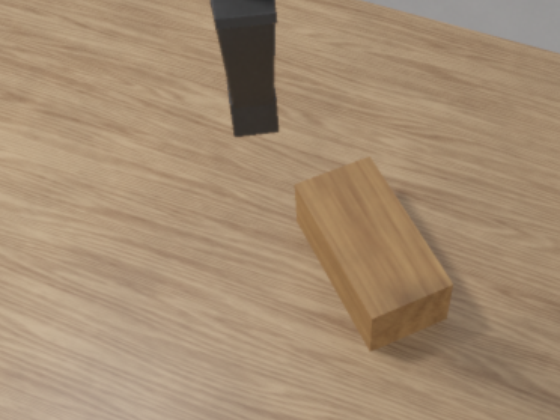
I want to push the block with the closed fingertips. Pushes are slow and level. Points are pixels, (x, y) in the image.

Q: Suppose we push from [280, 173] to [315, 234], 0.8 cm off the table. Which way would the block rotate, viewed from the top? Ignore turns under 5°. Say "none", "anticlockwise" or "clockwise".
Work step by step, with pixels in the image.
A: In the image, it goes mostly down.
The center of mass is at [369, 251]. Projected to the push's height, it's at [369, 261].
The push's line passes left of the center of mass.
Pushing down, left of the center of mass, turns it counterclockwise.
Answer: anticlockwise
